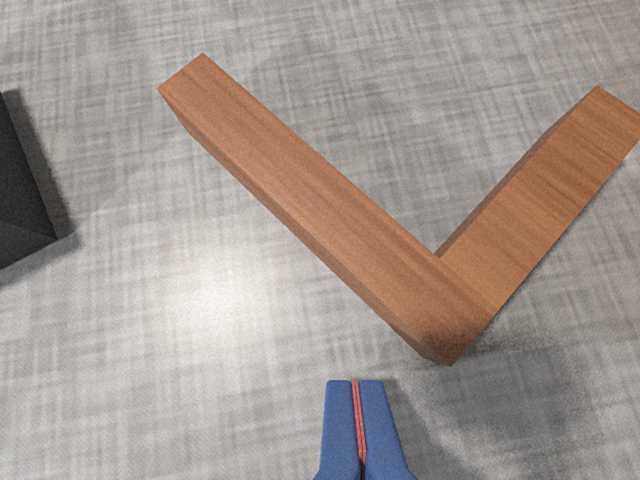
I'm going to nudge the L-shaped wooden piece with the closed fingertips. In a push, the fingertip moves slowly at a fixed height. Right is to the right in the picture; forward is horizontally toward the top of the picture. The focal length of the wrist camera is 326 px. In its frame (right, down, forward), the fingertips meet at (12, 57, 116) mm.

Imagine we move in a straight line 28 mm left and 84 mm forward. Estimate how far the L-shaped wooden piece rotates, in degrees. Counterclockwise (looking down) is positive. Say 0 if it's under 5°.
-12
